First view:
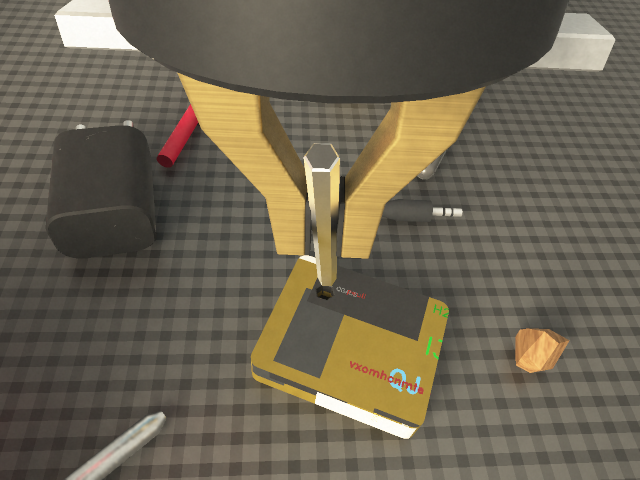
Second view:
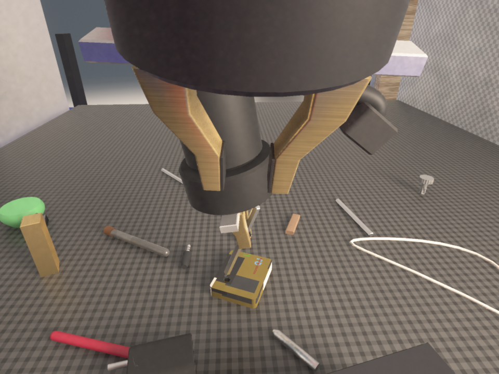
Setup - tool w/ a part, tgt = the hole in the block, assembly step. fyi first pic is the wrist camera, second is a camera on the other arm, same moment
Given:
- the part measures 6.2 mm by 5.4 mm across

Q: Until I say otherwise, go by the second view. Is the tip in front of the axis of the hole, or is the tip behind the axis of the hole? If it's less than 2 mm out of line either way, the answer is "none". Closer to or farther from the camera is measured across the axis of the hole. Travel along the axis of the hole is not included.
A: none

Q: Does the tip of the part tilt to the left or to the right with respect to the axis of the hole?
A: Left

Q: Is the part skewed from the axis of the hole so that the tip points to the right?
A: No

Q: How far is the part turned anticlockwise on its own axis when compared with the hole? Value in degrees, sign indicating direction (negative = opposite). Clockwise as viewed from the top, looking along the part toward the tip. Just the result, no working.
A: 17.9

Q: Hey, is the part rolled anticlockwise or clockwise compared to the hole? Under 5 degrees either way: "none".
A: Anticlockwise

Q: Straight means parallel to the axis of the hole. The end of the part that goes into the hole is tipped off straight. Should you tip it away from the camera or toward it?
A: toward

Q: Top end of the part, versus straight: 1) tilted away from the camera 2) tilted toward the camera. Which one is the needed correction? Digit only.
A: 1

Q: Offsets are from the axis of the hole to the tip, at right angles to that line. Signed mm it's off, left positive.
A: -0.7 mm

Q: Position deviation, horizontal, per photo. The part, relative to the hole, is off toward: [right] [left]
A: Right

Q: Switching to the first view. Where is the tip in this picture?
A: x=327, y=278

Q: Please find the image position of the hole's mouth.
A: x=324, y=291

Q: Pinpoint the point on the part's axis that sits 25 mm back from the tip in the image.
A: x=326, y=256

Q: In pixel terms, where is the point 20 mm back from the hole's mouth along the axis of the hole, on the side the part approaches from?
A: x=330, y=258

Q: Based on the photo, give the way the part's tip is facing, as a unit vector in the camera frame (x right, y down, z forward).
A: [0.03, 0.32, 0.95]

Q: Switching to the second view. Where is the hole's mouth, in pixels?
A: x=226, y=279

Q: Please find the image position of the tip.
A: x=227, y=272

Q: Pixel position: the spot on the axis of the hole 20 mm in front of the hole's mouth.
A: x=225, y=263

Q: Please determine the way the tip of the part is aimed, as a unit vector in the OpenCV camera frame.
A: [-0.32, 0.79, 0.53]

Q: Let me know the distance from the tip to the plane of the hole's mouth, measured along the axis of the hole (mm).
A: 9.4

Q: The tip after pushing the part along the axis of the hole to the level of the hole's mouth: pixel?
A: x=227, y=279

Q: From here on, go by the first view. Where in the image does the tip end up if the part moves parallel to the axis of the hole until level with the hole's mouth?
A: x=324, y=293

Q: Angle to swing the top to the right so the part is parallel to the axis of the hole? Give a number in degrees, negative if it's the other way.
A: 3.0

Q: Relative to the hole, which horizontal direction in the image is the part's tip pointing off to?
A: Right
